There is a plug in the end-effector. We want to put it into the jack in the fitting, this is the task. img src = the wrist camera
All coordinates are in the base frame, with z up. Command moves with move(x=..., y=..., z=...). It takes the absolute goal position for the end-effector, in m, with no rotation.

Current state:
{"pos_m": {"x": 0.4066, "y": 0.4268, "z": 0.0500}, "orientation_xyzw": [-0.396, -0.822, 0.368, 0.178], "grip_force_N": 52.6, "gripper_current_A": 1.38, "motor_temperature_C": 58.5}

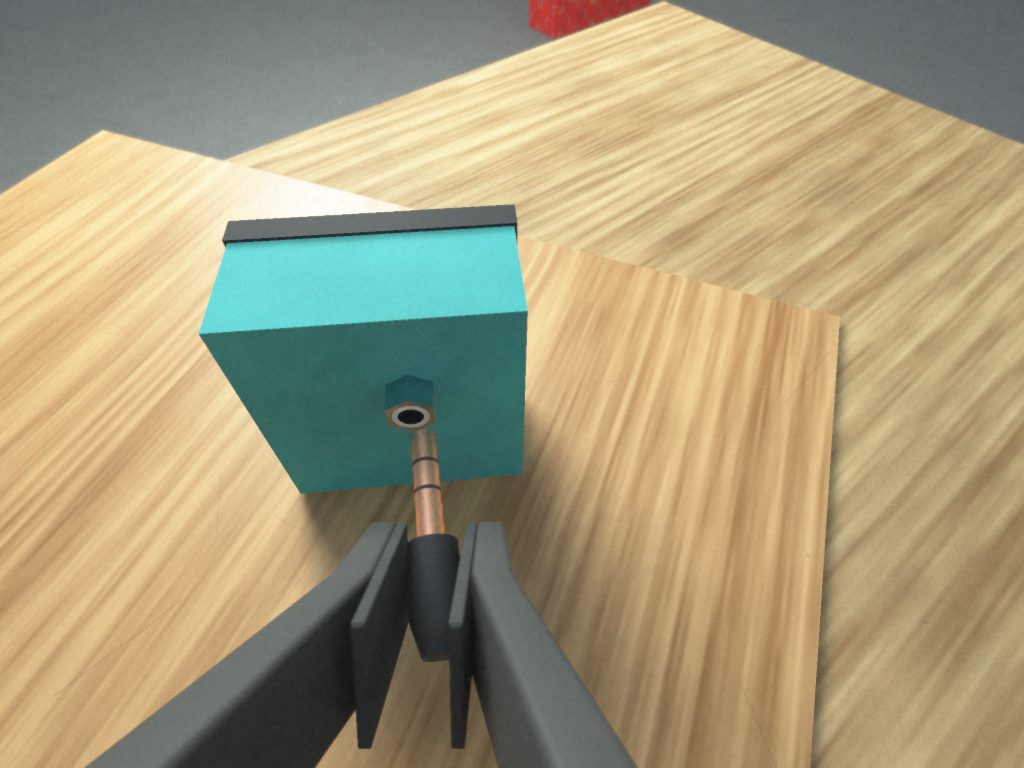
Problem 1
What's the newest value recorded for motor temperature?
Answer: 58.5 C
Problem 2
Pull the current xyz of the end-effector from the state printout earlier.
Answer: {"x": 0.4066, "y": 0.4268, "z": 0.0500}
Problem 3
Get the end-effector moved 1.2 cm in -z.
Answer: move(x=0.4066, y=0.4268, z=0.0380)
